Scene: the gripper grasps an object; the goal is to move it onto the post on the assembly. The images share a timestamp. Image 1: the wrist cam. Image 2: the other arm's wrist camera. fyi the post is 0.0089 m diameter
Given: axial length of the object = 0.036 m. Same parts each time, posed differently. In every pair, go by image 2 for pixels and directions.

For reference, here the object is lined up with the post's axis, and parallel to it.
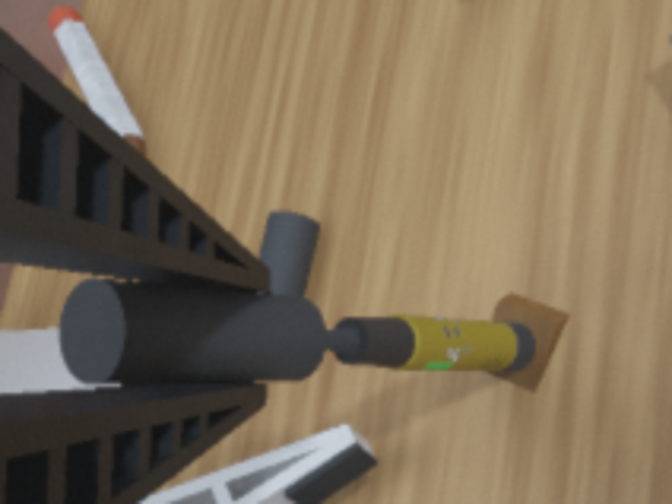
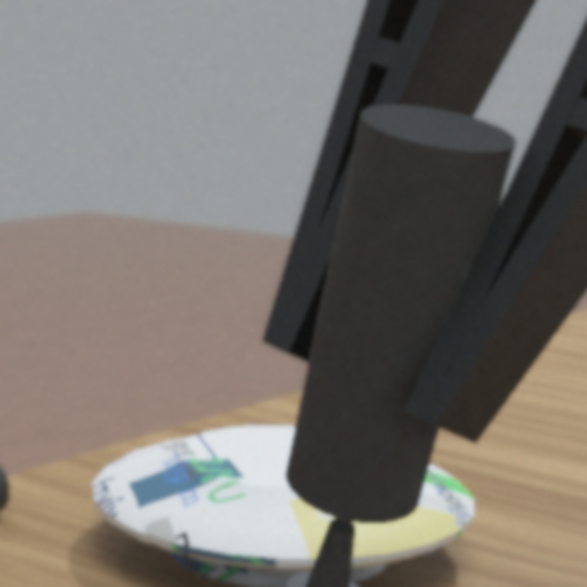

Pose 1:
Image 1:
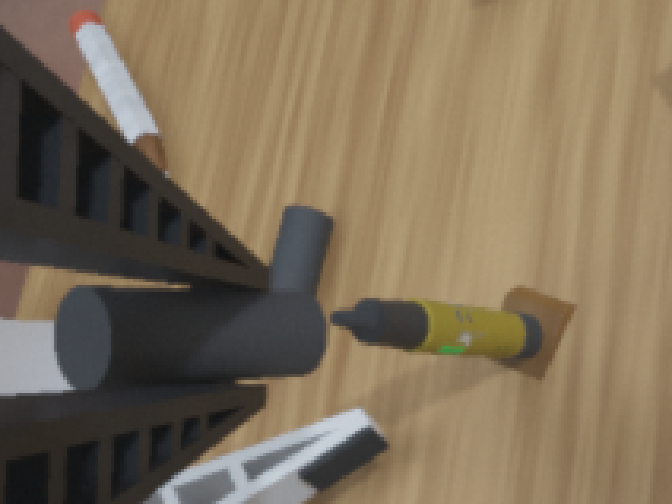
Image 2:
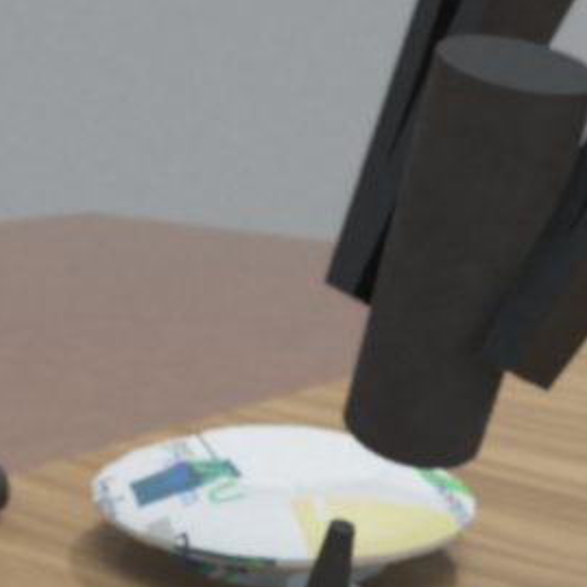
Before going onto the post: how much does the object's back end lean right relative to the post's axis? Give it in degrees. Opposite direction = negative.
+1
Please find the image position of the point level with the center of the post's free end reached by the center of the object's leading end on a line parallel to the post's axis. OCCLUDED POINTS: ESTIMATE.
(384, 531)
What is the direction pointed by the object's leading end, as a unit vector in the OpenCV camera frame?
[-0.12, 0.83, 0.55]
